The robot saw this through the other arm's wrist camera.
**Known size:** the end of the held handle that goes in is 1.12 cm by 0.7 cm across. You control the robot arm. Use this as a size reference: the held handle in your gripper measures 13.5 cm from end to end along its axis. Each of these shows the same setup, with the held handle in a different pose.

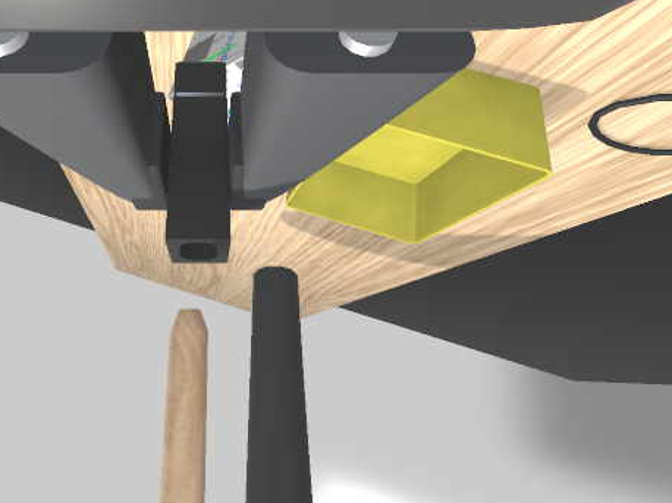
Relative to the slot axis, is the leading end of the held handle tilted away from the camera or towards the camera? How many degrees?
1.1 degrees towards

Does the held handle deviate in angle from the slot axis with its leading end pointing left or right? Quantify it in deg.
1.0 degrees right

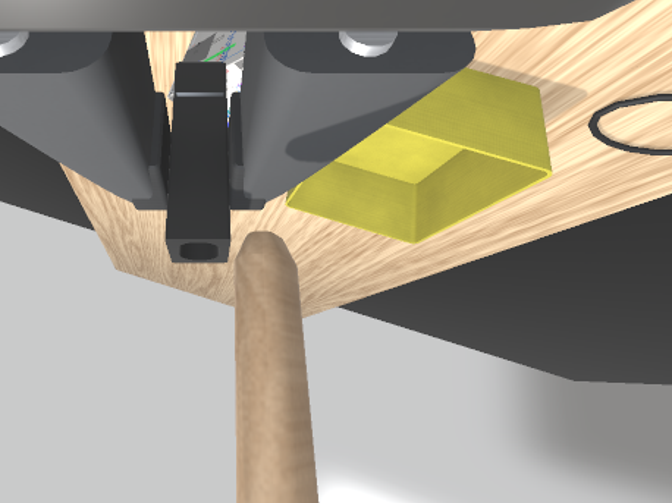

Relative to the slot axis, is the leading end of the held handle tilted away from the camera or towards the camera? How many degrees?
0.6 degrees away

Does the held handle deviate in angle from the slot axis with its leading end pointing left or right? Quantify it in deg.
1.2 degrees right

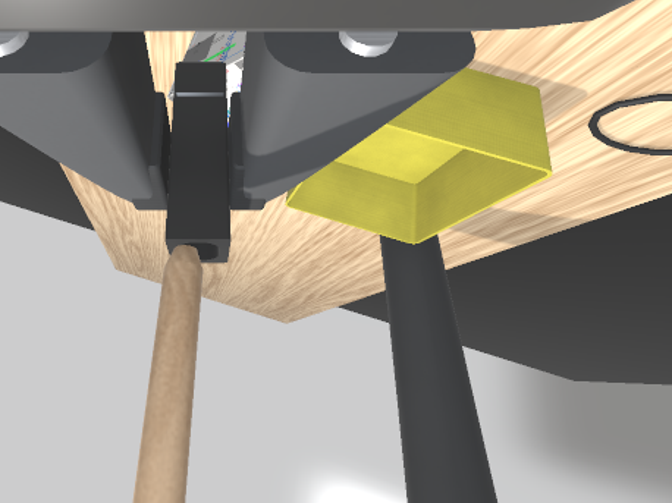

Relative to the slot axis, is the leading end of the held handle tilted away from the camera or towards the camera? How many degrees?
4.8 degrees away

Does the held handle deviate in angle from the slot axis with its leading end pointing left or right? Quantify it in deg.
3.9 degrees right

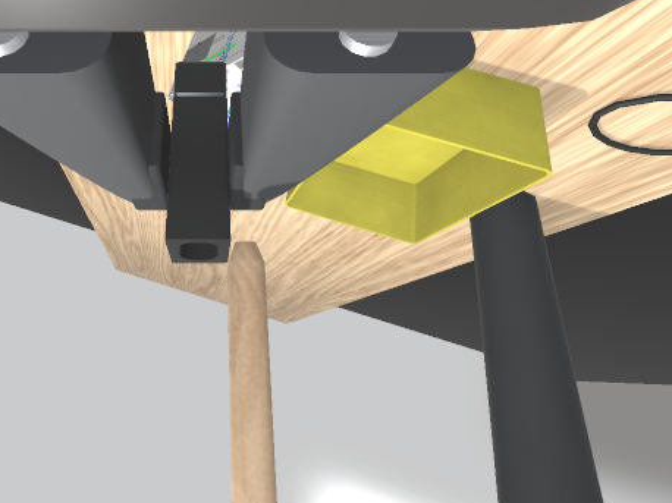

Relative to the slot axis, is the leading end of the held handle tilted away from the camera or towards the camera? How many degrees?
7.8 degrees towards

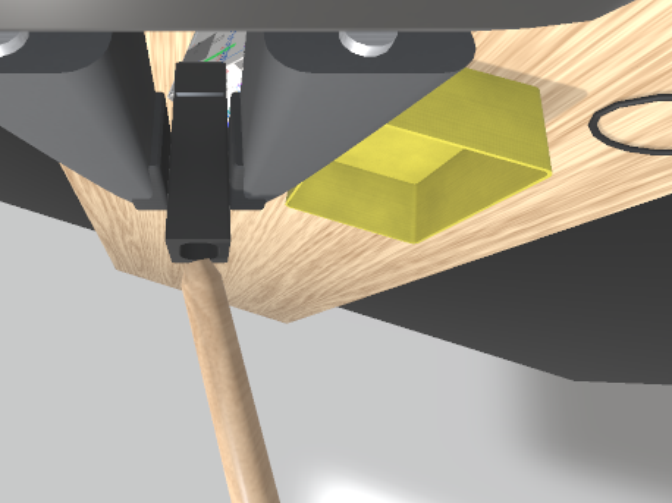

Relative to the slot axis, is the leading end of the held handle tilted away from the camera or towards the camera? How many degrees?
13.7 degrees towards

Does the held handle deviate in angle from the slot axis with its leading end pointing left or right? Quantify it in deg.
15.1 degrees left

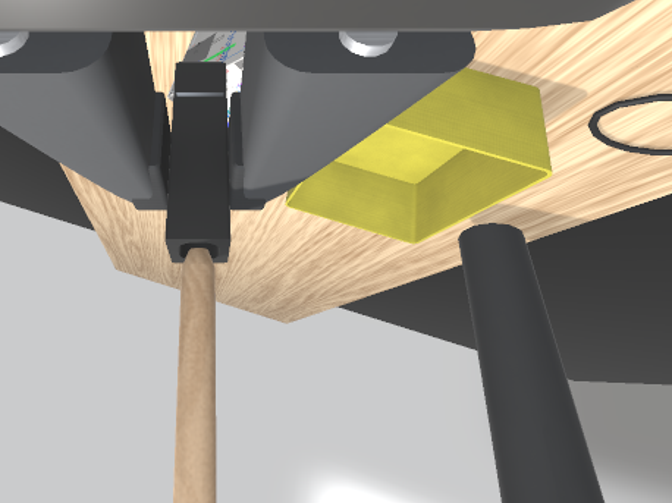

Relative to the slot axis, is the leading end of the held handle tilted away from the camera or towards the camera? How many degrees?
0.0 degrees

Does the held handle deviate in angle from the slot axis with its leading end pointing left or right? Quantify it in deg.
0.0 degrees

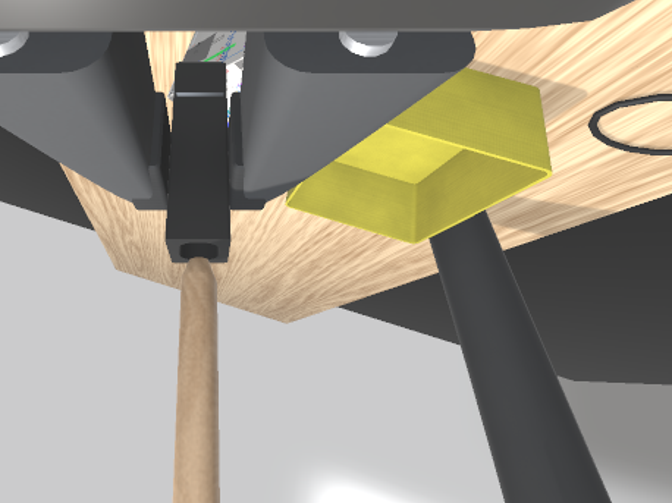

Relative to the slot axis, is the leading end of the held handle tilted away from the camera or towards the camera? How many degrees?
4.6 degrees away

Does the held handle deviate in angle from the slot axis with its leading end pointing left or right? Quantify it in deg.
0.0 degrees
